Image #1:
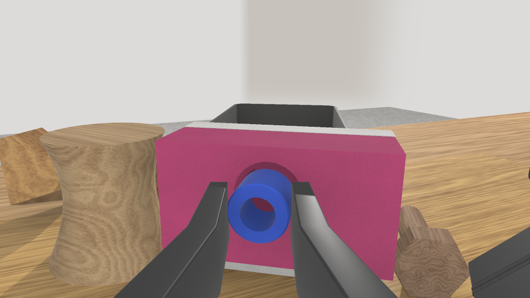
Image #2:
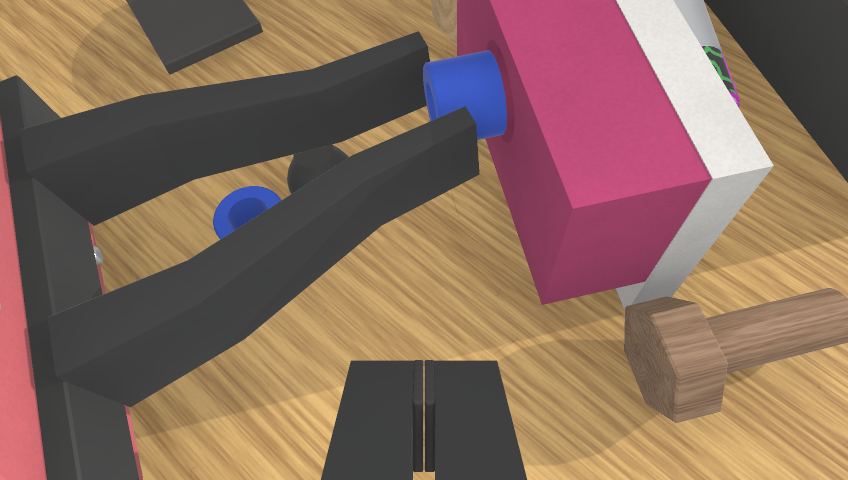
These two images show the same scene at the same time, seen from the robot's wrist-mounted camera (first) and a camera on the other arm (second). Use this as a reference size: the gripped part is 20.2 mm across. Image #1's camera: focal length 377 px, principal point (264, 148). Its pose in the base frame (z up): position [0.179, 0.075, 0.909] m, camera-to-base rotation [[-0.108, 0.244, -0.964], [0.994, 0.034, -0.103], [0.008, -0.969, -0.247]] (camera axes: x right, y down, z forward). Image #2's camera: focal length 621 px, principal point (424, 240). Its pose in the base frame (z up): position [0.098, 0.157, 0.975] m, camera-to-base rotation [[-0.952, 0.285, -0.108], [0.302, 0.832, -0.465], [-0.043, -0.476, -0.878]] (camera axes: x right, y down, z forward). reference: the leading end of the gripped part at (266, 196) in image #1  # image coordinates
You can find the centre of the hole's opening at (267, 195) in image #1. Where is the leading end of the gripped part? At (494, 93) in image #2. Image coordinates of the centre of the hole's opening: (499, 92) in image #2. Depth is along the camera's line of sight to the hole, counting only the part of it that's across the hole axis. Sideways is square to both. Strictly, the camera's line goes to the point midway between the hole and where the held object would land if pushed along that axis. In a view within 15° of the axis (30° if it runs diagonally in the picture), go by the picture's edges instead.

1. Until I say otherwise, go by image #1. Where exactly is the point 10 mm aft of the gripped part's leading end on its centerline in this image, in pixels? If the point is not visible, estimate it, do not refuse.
(261, 207)

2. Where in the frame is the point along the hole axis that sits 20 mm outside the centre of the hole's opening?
(255, 219)

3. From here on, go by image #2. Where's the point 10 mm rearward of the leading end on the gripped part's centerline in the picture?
(454, 101)

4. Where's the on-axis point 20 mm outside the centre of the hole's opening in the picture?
(417, 108)

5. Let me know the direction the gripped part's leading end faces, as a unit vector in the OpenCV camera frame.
[0.98, -0.21, 0.06]

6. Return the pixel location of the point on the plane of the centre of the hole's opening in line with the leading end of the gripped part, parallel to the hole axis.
(499, 92)

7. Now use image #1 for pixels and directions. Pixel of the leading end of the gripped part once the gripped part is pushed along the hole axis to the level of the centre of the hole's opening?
(267, 195)

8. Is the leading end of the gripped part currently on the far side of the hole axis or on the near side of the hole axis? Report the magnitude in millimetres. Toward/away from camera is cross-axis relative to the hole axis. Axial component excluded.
0.0 mm

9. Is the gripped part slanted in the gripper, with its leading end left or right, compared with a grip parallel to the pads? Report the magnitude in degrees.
11.2° right
